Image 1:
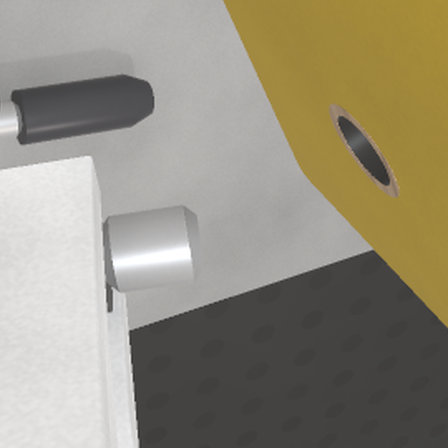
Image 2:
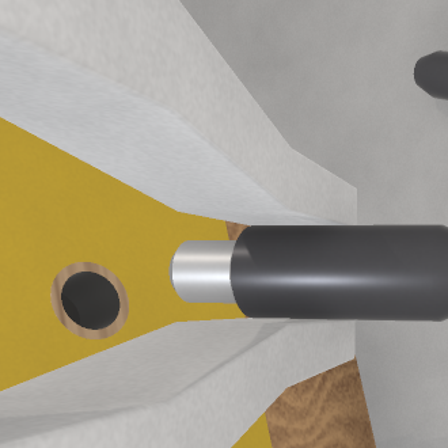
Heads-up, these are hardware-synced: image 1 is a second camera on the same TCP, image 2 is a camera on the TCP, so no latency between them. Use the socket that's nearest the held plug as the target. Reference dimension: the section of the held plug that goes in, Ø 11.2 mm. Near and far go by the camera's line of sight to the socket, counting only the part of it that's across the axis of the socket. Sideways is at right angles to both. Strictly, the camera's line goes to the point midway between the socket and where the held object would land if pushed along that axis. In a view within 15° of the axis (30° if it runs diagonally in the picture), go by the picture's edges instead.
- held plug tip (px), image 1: (200, 241)
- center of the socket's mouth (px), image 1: (363, 150)
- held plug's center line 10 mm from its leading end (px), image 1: (130, 251)
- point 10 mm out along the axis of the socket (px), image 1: (302, 190)
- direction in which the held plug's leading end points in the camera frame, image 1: [0.98, -0.15, -0.14]
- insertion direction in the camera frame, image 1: [0.83, -0.55, -0.08]
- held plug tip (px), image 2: (182, 271)
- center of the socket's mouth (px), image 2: (91, 300)
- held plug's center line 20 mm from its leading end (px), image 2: (286, 272)
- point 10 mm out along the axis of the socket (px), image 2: (122, 286)
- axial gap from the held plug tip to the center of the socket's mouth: 25.9 mm
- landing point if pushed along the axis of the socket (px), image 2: (97, 308)
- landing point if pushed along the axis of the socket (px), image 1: (356, 139)
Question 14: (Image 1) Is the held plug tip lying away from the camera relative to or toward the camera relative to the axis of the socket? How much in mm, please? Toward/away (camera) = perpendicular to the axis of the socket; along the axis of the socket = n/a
0.6 mm toward
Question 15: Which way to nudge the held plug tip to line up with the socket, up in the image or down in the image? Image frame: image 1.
down
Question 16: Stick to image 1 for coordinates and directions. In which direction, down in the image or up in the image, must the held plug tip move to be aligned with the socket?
down
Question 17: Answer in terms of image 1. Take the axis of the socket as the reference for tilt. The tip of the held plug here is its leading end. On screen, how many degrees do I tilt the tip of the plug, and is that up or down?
25°, up
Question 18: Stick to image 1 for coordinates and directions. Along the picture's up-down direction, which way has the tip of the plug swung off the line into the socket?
Downward
